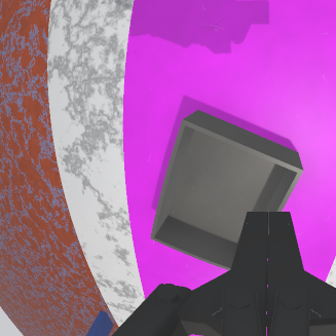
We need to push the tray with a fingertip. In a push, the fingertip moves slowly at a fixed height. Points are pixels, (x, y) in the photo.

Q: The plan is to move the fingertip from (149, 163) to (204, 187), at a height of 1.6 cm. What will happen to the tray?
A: It slides along with almost no turn.
